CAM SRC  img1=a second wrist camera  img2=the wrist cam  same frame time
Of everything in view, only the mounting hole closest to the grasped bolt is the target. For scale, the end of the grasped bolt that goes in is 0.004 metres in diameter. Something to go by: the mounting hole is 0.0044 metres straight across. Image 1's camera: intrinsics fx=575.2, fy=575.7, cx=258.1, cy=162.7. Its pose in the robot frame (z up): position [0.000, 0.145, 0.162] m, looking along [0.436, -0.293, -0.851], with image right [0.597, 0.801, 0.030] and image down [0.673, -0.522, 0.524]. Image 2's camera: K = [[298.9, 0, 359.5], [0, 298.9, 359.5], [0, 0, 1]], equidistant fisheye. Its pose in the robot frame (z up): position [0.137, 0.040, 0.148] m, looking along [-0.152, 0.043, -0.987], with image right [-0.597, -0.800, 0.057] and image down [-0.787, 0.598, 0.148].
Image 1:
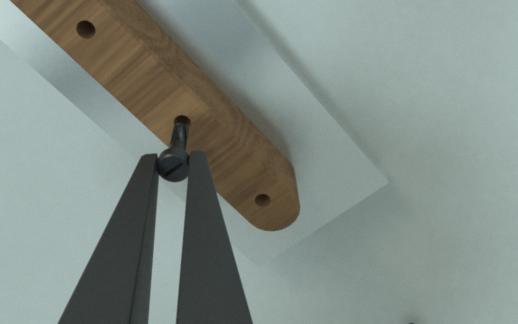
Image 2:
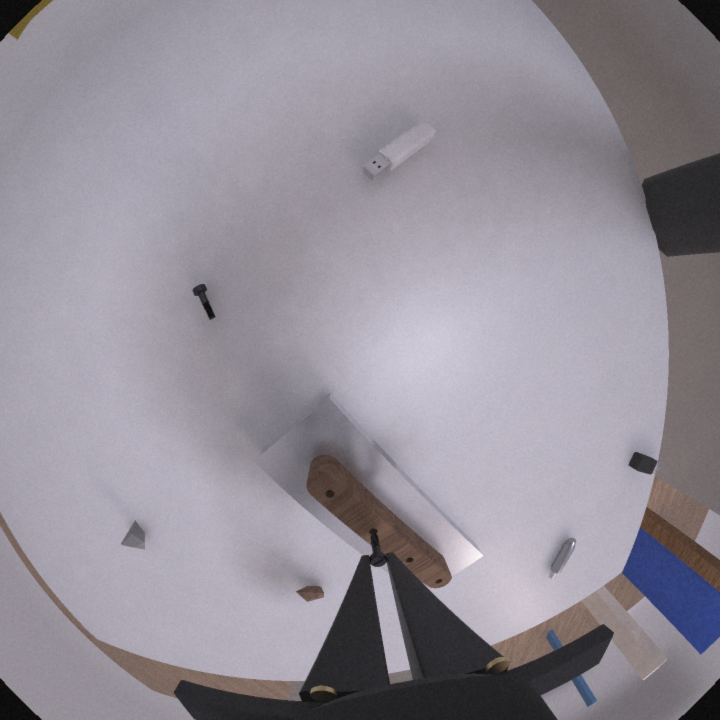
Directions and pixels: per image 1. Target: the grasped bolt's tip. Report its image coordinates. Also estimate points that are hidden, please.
(181, 129)
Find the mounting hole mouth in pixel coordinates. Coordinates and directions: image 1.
(182, 122)
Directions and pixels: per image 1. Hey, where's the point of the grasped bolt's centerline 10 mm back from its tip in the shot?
(177, 149)
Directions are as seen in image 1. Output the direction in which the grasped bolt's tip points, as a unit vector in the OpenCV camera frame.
[-0.02, -0.53, 0.85]
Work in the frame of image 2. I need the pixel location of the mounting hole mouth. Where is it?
(373, 531)
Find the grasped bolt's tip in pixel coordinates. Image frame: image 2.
(374, 536)
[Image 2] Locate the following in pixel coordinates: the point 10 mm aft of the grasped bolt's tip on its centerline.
(376, 549)
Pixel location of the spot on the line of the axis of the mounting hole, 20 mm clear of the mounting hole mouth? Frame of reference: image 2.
(377, 558)
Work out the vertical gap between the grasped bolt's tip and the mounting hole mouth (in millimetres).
4 mm
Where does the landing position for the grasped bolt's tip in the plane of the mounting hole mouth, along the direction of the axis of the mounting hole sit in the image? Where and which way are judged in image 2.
(373, 531)
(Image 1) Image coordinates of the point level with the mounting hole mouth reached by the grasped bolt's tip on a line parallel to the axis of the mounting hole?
(182, 122)
